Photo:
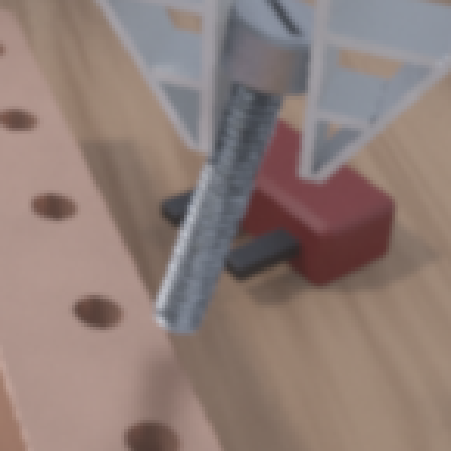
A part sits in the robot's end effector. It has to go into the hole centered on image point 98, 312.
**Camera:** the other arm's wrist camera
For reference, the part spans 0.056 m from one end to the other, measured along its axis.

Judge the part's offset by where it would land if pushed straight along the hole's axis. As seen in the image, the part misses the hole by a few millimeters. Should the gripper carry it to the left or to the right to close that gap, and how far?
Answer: To the left, 12.6 mm

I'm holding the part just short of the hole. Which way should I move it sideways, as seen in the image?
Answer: Left.

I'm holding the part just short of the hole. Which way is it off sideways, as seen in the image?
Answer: Right.

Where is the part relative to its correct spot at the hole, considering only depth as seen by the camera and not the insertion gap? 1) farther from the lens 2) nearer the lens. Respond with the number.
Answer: 2

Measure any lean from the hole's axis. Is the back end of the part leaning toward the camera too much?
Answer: Yes

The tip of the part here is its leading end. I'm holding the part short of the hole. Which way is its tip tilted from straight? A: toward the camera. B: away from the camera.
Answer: B

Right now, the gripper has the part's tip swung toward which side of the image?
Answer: Left

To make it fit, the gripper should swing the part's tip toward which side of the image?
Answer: Right
